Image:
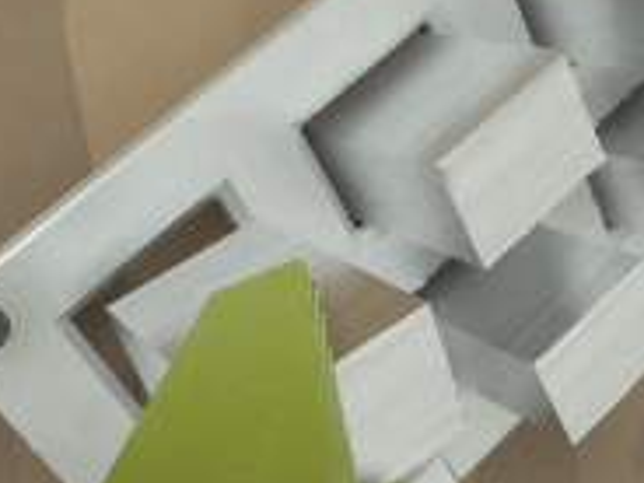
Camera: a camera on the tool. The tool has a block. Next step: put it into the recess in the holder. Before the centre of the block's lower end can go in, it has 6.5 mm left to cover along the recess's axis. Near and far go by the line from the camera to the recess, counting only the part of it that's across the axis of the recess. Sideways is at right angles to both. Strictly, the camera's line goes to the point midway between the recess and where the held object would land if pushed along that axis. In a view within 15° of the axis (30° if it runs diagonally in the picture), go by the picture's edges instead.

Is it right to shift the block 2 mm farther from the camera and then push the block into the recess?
No. Twist the block 10° counterclockwise, as seen from its back end. Then make that move, and push it straight in.
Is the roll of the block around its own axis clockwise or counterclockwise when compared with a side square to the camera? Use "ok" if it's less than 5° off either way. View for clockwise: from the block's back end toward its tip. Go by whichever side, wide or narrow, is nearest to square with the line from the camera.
Clockwise
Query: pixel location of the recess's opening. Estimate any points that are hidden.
(189, 312)
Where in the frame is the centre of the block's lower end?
(206, 314)
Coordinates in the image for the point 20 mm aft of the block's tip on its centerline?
(276, 365)
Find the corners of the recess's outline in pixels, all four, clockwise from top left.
(73, 322), (224, 196), (292, 302), (155, 424)
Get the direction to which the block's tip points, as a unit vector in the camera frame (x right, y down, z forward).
[-0.50, -0.30, 0.81]
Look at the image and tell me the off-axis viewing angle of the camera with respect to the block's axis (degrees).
31
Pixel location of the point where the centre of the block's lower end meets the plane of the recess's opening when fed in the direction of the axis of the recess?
(185, 301)
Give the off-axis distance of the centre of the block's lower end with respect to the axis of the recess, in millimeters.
2
